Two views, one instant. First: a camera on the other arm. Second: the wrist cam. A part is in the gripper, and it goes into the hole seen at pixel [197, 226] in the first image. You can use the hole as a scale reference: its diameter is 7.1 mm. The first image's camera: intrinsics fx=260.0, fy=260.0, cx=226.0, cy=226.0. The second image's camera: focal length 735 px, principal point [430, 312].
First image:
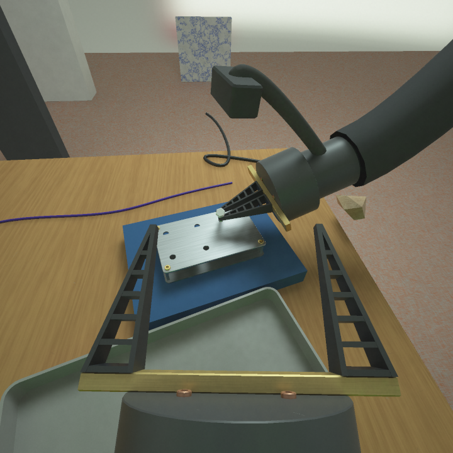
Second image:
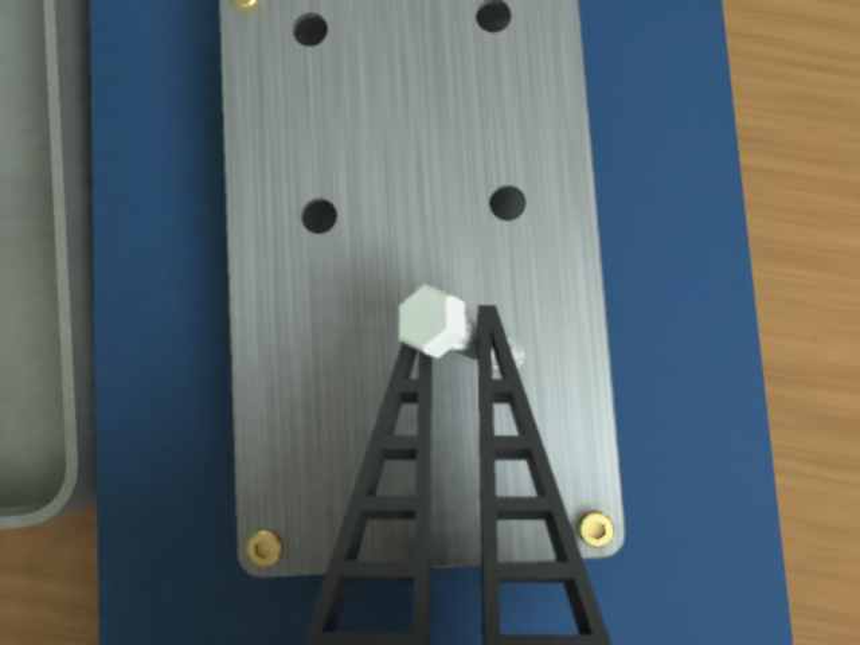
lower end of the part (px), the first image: [220, 219]
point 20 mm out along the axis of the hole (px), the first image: [196, 213]
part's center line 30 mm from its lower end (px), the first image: [220, 212]
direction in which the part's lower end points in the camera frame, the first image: [-0.01, 0.25, 0.97]
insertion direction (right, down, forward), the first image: [-0.02, 0.70, 0.71]
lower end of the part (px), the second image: [509, 356]
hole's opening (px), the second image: [507, 202]
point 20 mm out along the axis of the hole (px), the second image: [516, 172]
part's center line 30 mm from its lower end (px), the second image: [427, 319]
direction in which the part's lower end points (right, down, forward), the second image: [0.50, 0.24, 0.83]
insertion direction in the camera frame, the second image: [0.03, 0.10, 0.99]
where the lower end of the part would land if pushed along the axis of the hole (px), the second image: [508, 357]
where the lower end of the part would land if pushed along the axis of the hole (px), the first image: [220, 221]

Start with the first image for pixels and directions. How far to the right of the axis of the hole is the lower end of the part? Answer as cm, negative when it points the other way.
+2.90

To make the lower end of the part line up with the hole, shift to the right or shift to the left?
left

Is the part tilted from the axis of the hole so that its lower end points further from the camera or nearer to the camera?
further

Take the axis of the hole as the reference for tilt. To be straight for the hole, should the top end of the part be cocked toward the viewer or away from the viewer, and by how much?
Away from the viewer, 30°

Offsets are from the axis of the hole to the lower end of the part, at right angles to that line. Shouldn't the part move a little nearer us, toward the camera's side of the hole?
Yes

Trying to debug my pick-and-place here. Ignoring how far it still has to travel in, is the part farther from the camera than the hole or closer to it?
Farther
